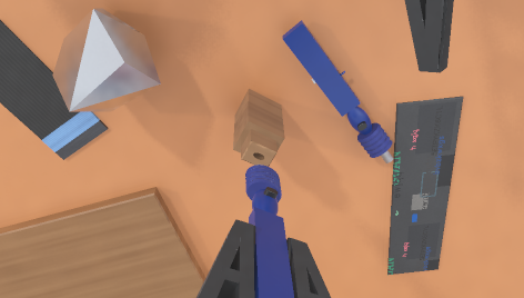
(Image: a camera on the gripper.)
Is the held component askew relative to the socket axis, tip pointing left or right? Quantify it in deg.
1° left
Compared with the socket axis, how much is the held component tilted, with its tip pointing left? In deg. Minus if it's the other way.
1
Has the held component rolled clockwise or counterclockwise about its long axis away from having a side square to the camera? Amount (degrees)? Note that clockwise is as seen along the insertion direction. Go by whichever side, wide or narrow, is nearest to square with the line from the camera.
29° clockwise
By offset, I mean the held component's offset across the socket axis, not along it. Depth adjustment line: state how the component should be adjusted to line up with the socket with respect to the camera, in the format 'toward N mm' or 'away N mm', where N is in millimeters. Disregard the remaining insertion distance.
away 1.6 mm
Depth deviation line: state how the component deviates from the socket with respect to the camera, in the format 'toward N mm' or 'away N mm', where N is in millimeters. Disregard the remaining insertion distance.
toward 1.6 mm
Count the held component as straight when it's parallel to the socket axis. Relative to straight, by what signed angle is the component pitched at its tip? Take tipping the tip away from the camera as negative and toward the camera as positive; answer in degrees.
-5°
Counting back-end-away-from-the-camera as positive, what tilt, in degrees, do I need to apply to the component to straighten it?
5 degrees
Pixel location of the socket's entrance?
(258, 156)
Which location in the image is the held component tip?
(261, 167)
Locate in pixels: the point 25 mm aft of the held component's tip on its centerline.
(265, 211)
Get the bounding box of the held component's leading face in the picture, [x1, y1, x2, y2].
[256, 163, 267, 170]
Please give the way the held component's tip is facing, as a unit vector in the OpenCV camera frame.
[-0.10, -0.58, 0.81]
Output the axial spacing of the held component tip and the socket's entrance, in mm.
9.1
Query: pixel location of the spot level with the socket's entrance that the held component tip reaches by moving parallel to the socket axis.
(261, 151)
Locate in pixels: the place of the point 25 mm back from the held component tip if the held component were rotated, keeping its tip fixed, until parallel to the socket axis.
(263, 218)
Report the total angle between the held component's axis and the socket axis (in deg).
5
